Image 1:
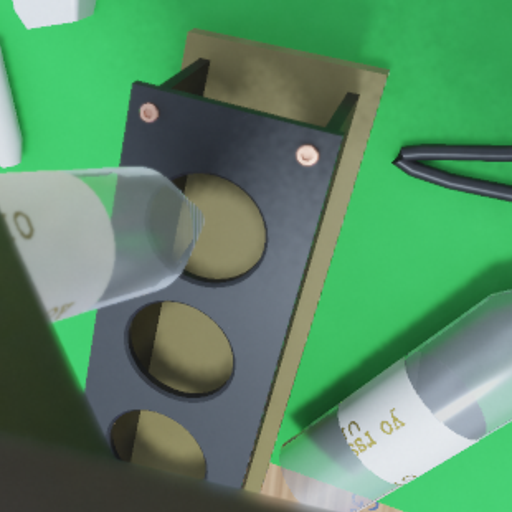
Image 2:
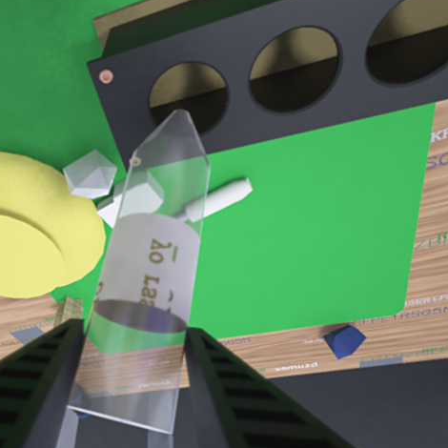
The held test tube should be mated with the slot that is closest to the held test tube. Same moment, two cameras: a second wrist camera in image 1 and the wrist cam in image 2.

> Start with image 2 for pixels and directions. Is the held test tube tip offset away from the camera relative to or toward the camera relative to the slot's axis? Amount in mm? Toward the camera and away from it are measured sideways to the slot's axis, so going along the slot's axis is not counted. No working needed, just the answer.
Away, 2.9 mm

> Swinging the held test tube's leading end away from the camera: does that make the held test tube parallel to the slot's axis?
Yes

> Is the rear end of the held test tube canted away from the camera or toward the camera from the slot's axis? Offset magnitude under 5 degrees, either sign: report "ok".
Away

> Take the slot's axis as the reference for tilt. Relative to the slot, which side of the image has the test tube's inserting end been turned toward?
Right

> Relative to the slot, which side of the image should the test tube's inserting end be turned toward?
Left

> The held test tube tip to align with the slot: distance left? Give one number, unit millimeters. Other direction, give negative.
-2.9

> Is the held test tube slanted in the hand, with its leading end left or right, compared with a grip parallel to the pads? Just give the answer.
Right
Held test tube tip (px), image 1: (191, 220)
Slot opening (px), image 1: (203, 230)
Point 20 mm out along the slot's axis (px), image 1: (174, 268)
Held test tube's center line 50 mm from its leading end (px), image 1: (56, 243)
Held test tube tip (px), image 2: (180, 116)
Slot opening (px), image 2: (187, 103)
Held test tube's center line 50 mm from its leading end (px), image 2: (156, 234)
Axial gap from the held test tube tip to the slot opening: 2.9 mm
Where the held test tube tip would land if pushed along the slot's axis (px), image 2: (180, 112)
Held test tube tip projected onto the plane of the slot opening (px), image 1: (195, 215)
